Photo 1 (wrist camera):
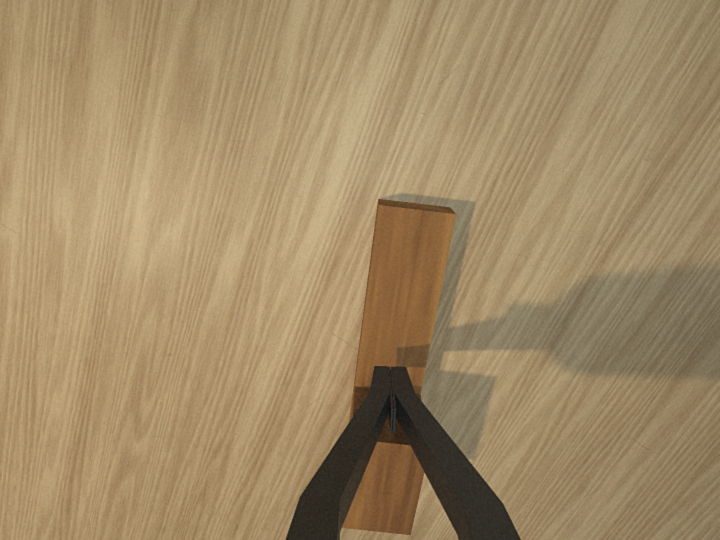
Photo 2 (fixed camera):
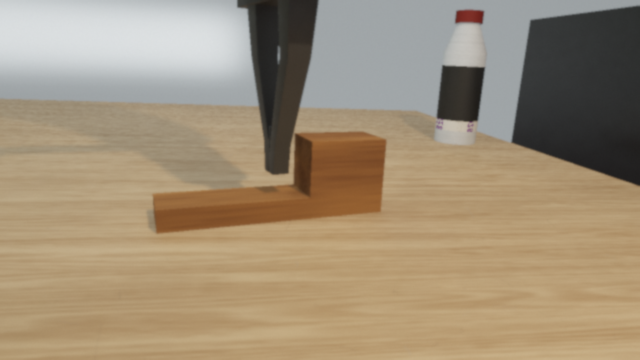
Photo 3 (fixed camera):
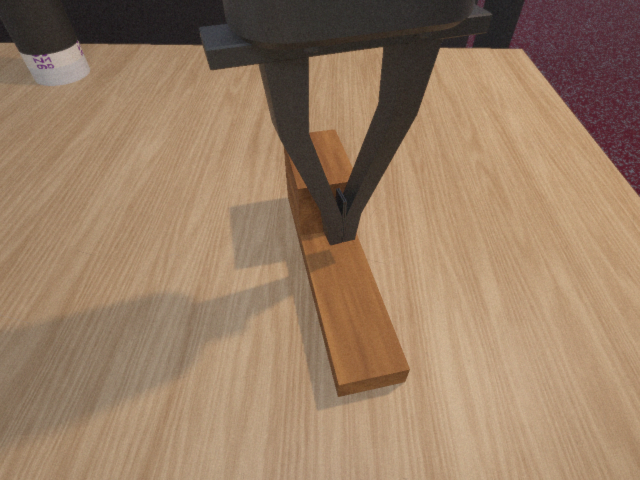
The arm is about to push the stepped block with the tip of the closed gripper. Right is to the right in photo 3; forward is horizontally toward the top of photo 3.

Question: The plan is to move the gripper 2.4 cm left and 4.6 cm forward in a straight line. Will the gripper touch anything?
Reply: Yes.
